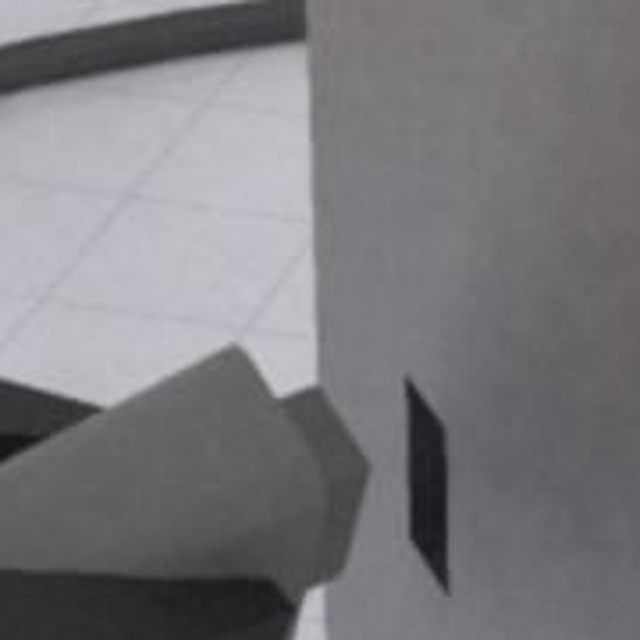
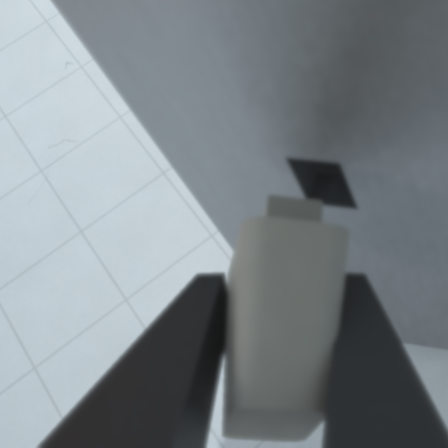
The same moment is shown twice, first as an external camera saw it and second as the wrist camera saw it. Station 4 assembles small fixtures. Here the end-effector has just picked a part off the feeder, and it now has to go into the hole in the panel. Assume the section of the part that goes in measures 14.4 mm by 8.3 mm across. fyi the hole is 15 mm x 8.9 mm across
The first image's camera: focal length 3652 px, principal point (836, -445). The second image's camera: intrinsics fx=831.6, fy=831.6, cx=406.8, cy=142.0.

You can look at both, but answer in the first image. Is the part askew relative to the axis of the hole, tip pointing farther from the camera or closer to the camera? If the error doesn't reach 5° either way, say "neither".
Farther
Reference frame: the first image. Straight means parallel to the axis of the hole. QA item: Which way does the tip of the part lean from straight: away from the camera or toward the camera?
The tip leans 8° away from the camera.
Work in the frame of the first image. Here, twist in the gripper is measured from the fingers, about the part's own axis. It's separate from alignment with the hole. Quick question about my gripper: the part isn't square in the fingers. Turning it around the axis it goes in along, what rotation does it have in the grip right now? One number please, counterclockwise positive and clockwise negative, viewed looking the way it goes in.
-16°
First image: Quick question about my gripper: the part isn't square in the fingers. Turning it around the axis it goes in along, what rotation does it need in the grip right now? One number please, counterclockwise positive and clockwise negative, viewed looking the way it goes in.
16°
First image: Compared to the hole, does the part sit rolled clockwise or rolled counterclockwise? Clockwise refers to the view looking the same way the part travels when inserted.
Clockwise
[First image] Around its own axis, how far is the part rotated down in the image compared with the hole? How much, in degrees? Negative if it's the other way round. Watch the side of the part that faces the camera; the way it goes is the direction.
24
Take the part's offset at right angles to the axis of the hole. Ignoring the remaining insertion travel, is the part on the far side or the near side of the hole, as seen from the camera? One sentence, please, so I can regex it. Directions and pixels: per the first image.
It is on the far side.
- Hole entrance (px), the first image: (427, 485)
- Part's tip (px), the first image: (332, 478)
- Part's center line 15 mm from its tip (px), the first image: (157, 553)
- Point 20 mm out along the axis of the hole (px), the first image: (173, 549)
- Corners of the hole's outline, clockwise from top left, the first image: (405, 371), (446, 430), (449, 600), (408, 538)
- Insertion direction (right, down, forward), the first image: [0.90, -0.13, 0.43]
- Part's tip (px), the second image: (288, 216)
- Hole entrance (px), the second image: (323, 184)
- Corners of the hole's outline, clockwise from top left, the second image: (284, 157), (340, 163), (358, 209), (307, 203)
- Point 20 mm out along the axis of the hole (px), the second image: (289, 301)
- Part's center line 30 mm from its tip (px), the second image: (273, 412)
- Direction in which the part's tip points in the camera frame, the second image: [0.00, -0.86, 0.50]
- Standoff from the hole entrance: 0.0062 m
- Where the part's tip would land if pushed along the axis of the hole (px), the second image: (298, 182)
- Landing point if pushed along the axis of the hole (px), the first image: (408, 460)
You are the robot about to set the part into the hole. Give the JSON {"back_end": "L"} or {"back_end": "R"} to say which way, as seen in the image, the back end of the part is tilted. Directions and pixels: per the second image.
{"back_end": "R"}
